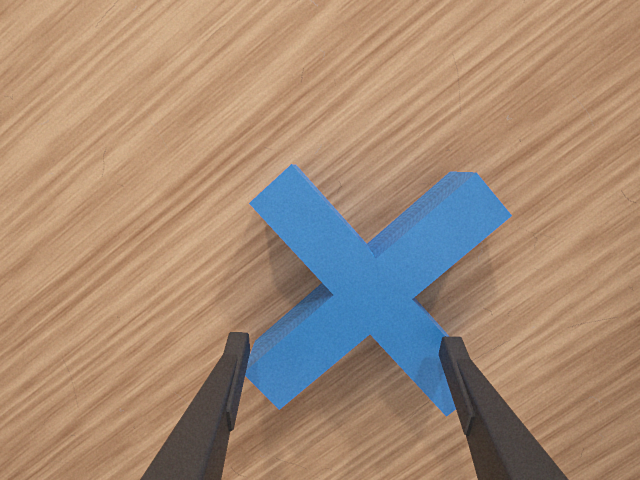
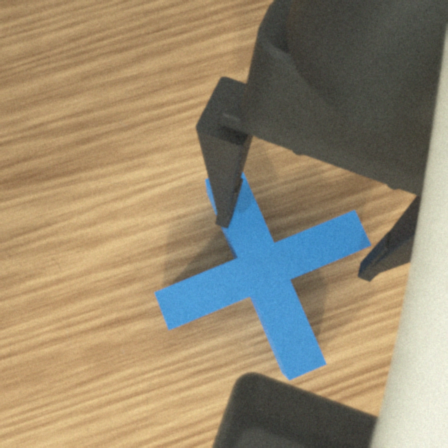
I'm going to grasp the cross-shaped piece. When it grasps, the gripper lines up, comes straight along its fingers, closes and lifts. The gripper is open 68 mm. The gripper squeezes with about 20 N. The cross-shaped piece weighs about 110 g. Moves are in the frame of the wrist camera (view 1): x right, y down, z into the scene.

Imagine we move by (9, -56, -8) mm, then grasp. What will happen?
The fingers miss it, and close on air.
